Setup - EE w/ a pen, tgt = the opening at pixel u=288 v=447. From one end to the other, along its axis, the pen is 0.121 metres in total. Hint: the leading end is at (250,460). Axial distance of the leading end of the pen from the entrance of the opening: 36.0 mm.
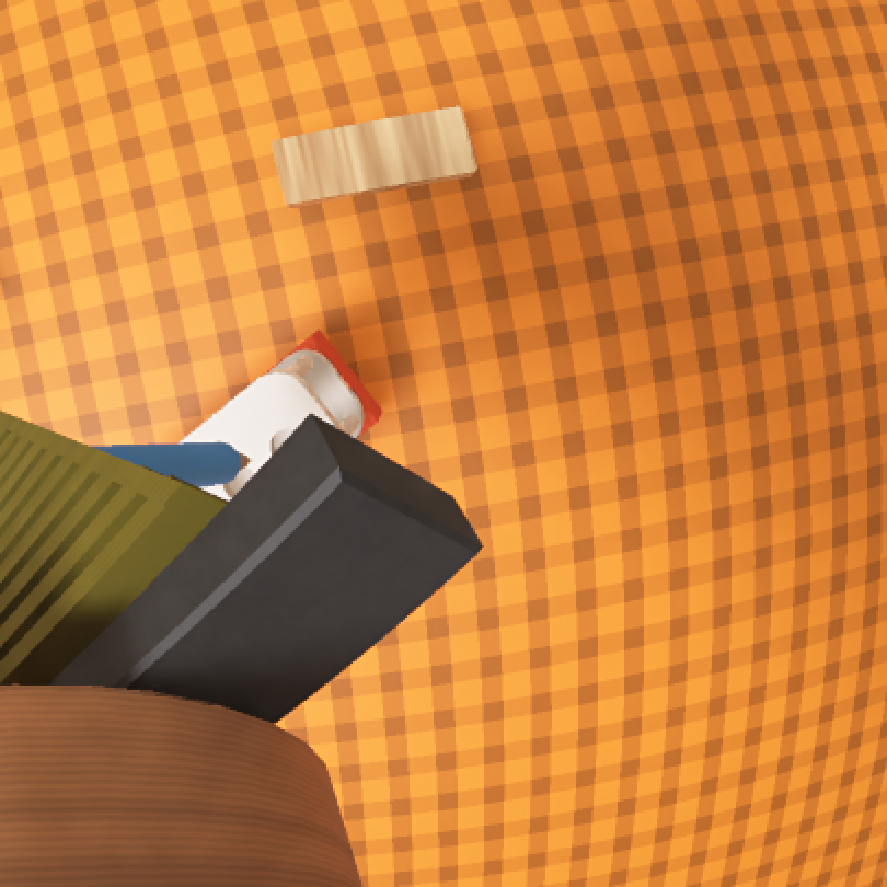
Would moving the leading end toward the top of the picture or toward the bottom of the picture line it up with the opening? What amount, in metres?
0.0062 m down
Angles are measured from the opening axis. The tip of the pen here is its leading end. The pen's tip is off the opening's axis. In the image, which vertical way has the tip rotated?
Down
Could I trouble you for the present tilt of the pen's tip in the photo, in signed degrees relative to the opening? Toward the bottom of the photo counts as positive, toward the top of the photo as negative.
+12.7°
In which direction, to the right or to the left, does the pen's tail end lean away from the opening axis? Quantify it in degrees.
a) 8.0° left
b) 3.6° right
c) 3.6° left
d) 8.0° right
a
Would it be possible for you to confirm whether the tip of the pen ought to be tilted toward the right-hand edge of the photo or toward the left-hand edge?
It ought to be tilted toward the left-hand edge.
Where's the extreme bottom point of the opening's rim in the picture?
(287,466)
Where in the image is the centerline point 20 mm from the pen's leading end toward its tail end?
(217,463)
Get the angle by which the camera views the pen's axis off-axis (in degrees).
21.4
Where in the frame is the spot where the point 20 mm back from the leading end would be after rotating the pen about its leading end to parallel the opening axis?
(227,485)
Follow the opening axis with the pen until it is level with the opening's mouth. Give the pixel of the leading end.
(282,425)
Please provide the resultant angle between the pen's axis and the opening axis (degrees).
15.0
